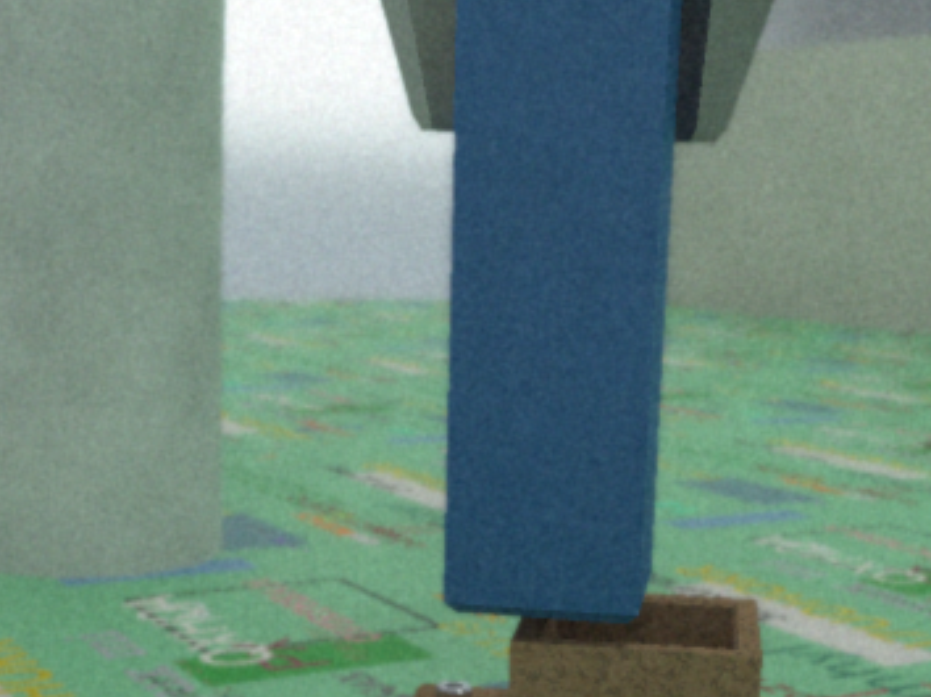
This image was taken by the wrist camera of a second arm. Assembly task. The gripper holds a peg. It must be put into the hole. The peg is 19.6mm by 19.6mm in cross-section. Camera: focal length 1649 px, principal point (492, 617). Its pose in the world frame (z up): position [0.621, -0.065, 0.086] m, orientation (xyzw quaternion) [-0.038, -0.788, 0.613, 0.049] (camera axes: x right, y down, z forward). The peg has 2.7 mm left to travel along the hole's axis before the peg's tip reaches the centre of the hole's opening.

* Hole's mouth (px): (640, 618)
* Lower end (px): (551, 598)
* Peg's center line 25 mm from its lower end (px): (560, 360)
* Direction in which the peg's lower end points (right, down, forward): [-0.03, 0.97, 0.25]
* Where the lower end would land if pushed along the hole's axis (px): (550, 623)
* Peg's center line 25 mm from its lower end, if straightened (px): (561, 360)
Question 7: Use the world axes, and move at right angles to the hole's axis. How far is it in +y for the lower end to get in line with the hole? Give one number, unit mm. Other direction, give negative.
-1.8
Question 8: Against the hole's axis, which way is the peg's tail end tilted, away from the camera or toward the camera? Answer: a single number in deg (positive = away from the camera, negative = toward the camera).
0
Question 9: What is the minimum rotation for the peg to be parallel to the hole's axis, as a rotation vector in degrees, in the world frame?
[0, 0, 0]
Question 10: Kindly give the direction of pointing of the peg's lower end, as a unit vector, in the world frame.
[0.00, -0.01, -1.00]
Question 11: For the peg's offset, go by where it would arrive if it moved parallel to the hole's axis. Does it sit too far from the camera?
No.
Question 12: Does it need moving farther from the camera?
Yes.
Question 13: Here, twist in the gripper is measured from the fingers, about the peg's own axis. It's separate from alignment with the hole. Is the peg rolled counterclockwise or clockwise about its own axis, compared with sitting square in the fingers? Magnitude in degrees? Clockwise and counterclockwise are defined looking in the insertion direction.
28° clockwise
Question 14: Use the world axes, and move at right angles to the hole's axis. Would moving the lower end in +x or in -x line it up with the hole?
-x
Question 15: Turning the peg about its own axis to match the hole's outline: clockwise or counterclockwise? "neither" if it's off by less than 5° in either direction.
neither
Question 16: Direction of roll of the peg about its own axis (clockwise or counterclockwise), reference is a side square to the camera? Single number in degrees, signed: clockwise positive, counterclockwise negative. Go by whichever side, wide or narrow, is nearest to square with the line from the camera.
7
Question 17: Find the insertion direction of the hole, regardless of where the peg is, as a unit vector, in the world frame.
[0.00, 0.00, -1.00]
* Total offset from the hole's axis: 10.3 mm
